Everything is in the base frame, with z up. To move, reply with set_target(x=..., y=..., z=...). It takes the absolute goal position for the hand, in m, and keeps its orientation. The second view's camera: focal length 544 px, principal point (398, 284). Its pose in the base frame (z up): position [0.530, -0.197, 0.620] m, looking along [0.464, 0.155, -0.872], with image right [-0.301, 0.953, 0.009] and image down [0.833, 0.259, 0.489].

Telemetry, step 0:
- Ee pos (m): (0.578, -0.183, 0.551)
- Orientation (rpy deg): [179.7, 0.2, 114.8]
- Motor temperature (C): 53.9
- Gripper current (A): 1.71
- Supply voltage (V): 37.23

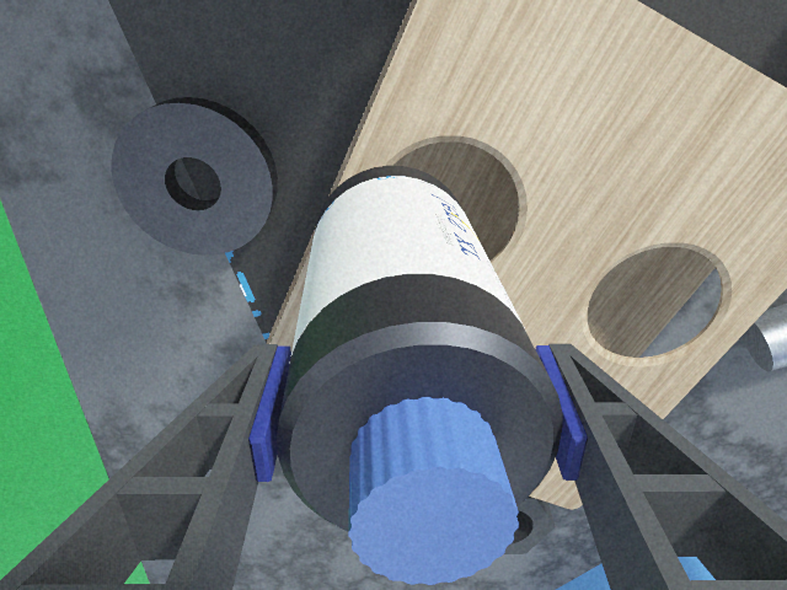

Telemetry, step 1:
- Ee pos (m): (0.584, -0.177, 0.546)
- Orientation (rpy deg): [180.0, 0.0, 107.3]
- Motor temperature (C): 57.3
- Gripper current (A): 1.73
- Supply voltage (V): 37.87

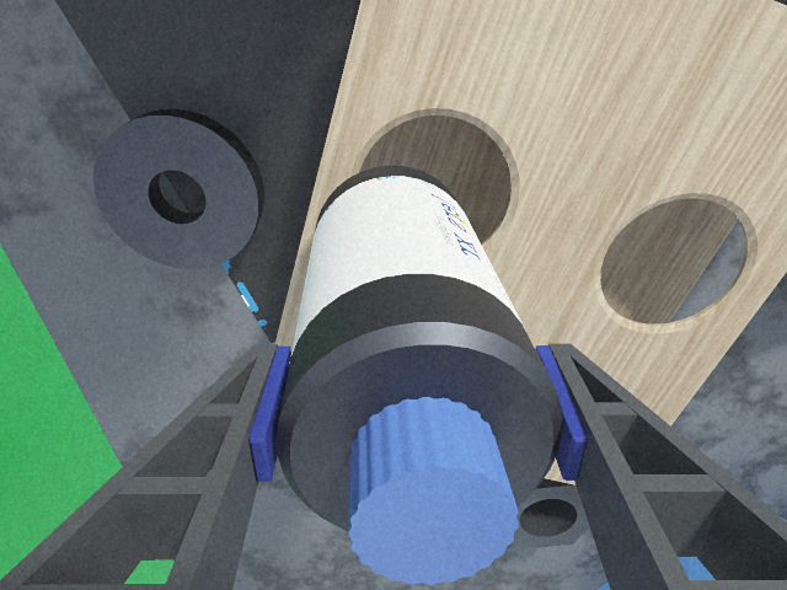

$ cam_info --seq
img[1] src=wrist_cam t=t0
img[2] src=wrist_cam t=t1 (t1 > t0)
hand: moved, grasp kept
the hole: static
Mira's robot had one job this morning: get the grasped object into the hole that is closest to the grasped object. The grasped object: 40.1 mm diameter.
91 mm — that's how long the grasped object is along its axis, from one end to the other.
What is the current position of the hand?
(0.584, -0.177, 0.546)

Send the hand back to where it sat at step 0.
set_target(x=0.578, y=-0.183, z=0.551)

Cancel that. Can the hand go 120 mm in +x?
set_target(x=0.704, y=-0.177, z=0.546)
